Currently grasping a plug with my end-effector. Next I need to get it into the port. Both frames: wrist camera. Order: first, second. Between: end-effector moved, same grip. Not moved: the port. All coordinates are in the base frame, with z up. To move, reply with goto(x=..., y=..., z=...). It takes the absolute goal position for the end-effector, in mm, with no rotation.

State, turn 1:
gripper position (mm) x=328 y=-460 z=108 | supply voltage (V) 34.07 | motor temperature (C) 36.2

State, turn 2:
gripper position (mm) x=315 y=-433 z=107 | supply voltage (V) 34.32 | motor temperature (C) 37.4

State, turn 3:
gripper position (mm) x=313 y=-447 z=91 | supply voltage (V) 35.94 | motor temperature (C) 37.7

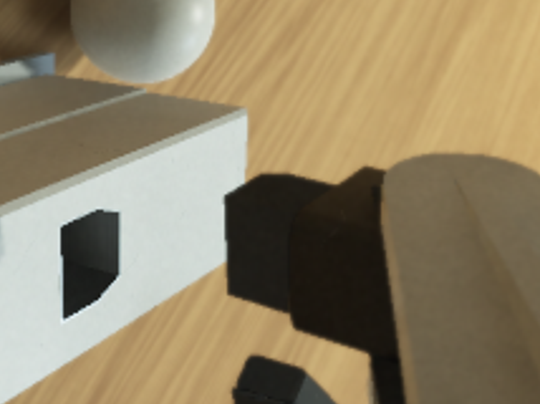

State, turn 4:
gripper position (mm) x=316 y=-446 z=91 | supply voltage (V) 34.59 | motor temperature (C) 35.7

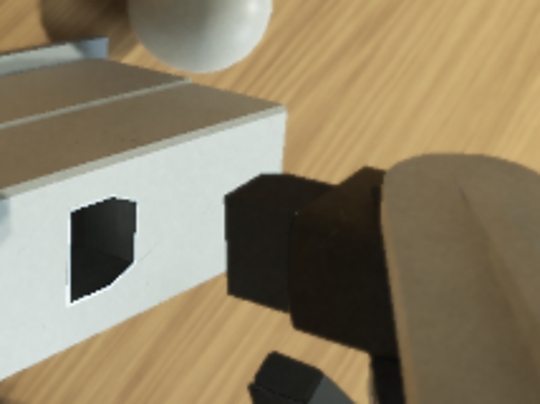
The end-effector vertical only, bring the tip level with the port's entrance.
goto(x=316, y=-446, z=66)
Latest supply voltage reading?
34.59 V
